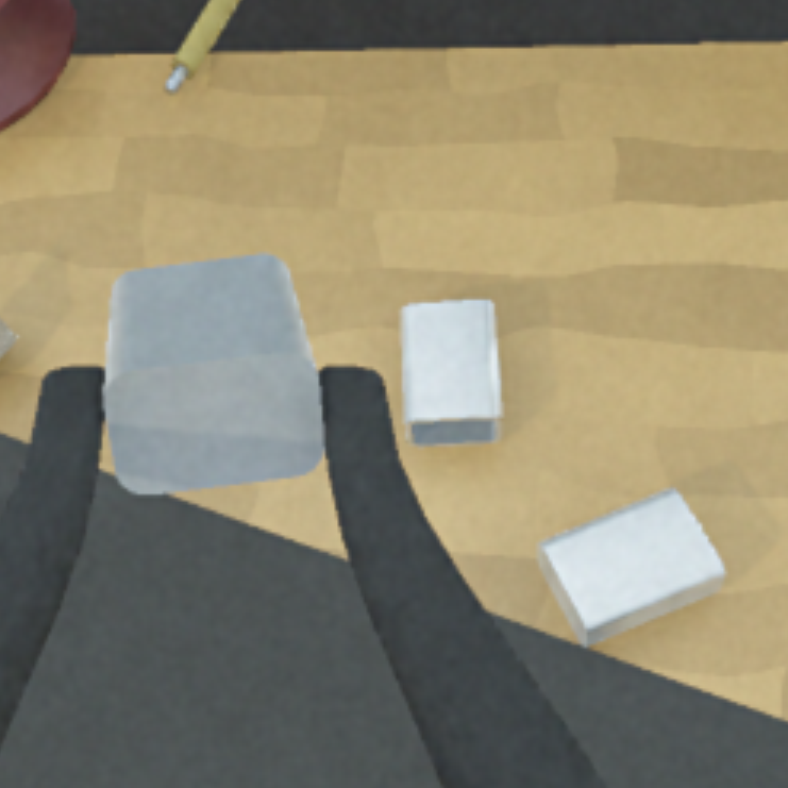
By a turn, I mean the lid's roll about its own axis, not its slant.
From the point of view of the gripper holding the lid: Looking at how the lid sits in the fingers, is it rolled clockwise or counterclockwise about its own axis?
counterclockwise
